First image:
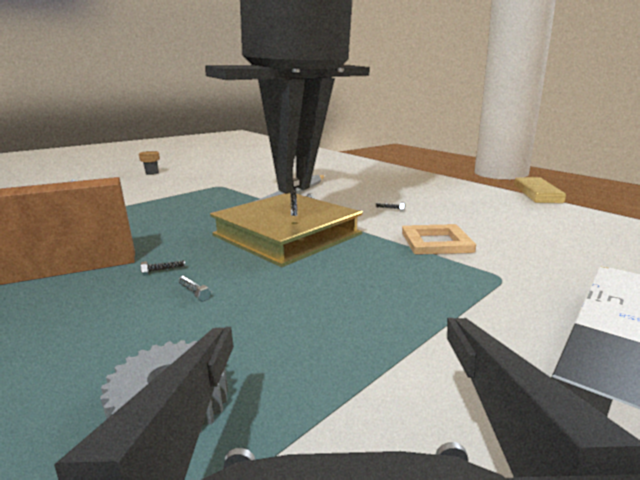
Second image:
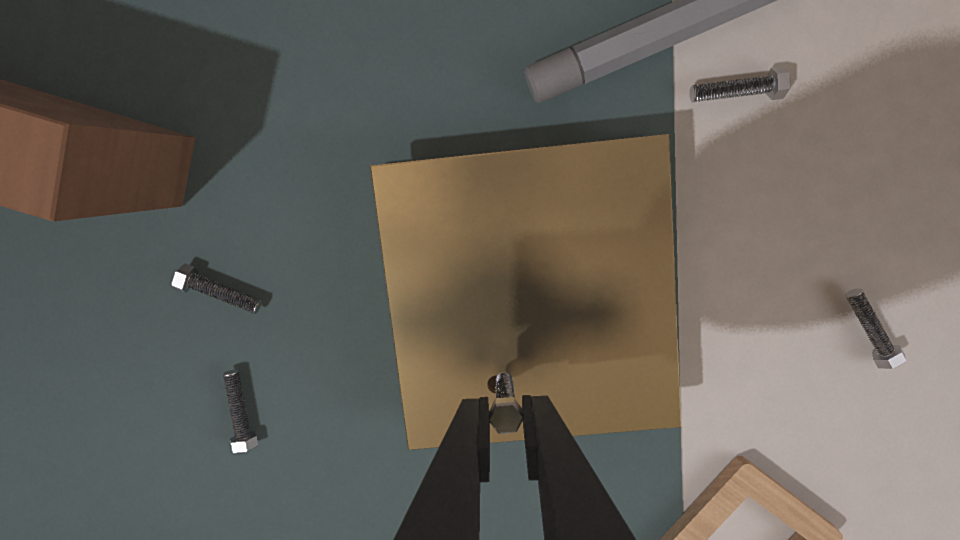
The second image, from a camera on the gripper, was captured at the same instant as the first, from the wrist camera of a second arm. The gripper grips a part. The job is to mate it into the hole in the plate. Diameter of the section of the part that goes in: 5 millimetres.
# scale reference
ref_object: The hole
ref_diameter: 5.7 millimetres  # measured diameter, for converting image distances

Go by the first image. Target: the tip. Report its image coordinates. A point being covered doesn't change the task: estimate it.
(294, 215)
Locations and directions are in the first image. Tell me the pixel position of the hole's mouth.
(294, 223)
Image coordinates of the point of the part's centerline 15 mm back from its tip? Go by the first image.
(293, 195)
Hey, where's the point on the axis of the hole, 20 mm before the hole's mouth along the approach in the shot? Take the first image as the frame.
(293, 196)
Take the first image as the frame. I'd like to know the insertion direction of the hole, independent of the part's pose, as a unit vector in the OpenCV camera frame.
[0.02, 0.93, 0.37]
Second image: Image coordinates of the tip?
(504, 380)
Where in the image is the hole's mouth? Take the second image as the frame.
(496, 384)
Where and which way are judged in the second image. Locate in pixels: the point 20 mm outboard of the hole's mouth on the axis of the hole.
(497, 412)
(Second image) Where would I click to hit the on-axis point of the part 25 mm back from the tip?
(506, 416)
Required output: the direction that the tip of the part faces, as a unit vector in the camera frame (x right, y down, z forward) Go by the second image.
[0.03, -0.18, 0.98]
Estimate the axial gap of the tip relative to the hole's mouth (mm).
4.7 mm
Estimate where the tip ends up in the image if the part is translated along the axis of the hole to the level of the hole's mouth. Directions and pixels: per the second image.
(504, 374)
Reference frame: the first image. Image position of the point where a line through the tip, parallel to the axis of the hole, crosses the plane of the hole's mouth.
(294, 221)
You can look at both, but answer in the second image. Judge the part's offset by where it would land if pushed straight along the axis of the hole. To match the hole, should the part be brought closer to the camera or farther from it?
Farther
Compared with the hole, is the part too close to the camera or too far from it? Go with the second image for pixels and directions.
Too close
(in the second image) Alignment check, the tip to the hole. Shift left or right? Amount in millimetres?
left, 2.2 mm
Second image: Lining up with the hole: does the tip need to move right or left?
left
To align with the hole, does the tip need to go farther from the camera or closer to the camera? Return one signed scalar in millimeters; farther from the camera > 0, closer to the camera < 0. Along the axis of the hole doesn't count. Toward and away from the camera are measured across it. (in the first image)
-3.7
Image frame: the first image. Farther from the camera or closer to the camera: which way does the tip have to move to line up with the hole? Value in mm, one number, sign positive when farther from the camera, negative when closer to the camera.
-3.7
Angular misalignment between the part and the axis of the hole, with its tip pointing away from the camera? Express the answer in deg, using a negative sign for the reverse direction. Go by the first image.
0
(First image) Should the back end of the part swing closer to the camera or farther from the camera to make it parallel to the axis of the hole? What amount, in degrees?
0 deg
